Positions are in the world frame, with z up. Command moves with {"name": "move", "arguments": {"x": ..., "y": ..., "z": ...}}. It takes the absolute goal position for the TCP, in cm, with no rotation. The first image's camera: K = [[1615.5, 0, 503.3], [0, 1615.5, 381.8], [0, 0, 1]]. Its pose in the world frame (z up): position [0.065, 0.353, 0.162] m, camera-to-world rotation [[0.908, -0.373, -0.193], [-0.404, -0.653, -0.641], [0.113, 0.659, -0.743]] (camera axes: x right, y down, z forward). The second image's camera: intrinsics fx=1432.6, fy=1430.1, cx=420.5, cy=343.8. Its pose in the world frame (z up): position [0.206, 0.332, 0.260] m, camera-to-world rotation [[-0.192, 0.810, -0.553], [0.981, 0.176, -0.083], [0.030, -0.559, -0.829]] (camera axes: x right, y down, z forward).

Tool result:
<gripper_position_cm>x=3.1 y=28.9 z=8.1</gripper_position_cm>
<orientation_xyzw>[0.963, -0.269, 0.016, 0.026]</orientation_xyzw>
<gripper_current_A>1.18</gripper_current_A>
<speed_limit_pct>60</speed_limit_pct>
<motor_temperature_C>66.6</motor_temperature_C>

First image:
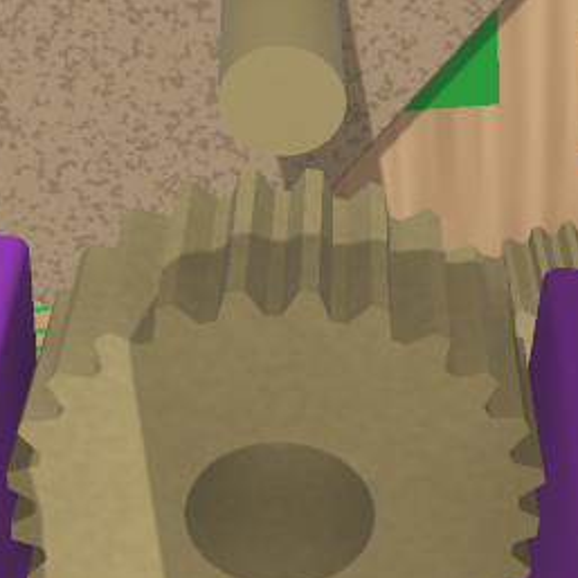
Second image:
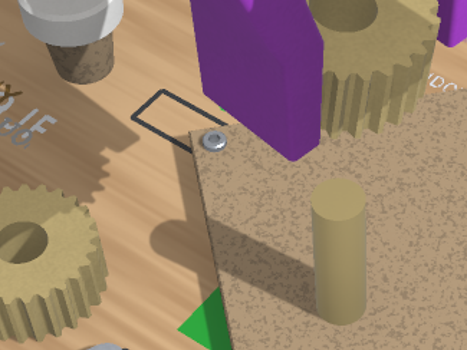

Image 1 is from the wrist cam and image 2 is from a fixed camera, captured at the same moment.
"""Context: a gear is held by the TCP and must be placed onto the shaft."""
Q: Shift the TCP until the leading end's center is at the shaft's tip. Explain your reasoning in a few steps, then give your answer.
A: Now at x=3.1 y=28.9 z=8.1
Move by x=0.0 y=0.0 z=-3.6
x: 3.1 + 0.0 = 3.1
y: 28.9 + 0.0 = 28.9
z: 8.1 - 3.6 = 4.5
=> {"name": "move", "arguments": {"x": 3.1, "y": 28.9, "z": 4.5}}
